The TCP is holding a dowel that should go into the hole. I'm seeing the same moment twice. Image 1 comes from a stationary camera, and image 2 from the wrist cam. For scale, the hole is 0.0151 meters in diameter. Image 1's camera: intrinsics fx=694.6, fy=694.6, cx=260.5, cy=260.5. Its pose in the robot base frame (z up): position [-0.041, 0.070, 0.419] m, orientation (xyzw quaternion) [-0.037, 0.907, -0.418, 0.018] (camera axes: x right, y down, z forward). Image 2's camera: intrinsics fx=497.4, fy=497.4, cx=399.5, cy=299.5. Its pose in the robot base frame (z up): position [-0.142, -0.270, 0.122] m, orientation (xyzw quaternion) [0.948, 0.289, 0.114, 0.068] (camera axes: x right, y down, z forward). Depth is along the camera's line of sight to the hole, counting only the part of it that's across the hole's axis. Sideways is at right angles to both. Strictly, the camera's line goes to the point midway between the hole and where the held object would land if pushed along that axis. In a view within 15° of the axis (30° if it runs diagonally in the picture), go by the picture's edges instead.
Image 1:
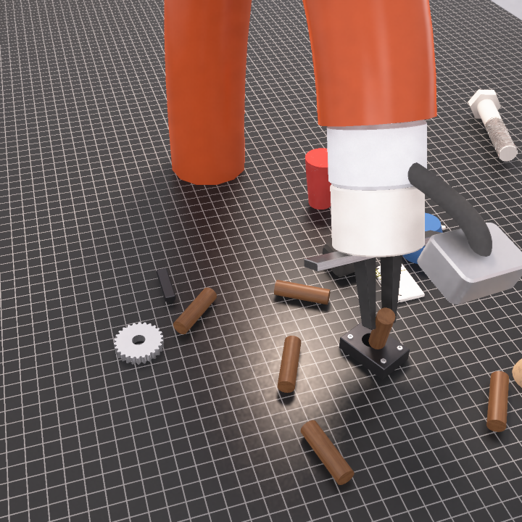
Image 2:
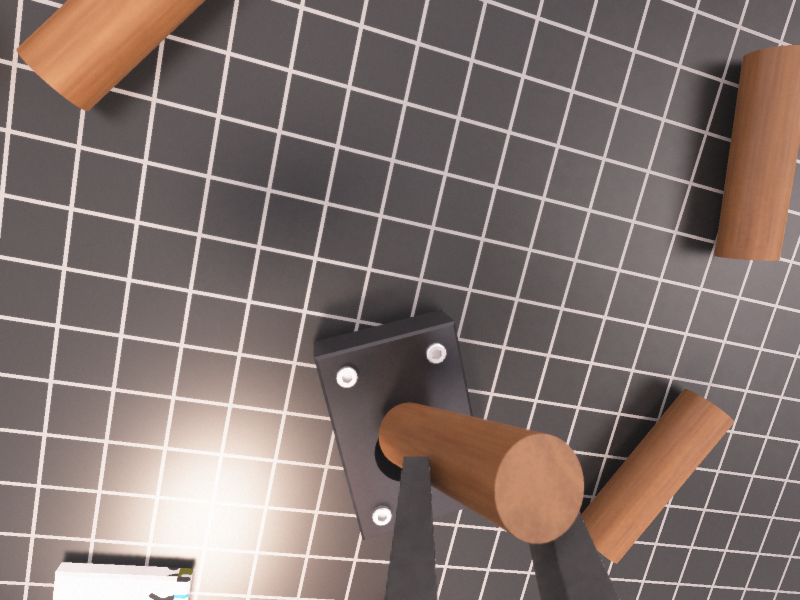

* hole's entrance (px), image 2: (408, 450)
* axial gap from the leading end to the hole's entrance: 3.2 mm
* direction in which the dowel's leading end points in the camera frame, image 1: [0.01, 0.49, 0.87]
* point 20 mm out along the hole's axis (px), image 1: (374, 321)
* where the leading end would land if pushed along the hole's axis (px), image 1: (376, 344)
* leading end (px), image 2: (408, 434)
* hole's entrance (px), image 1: (371, 340)
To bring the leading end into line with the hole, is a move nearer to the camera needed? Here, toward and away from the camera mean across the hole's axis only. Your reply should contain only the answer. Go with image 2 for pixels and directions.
no
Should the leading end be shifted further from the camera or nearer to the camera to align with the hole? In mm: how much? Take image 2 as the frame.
further, 5.4 mm
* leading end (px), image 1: (377, 341)
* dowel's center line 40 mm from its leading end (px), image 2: (515, 477)
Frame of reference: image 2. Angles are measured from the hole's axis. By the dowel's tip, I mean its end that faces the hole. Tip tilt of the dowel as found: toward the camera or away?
As found, the tip is tilted 13° away from the camera.
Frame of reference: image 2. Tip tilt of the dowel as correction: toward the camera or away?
As correction, the tip should be tilted 13° toward the camera.
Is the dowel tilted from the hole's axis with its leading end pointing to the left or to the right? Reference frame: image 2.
left
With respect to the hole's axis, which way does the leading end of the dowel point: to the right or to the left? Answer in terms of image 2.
left
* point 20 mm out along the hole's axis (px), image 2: (430, 505)
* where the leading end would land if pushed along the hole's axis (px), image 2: (405, 427)
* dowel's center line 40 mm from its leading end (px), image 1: (384, 319)
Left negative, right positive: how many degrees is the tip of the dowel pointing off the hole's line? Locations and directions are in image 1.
-4°
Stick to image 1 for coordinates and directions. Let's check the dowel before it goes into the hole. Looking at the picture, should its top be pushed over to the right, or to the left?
Left
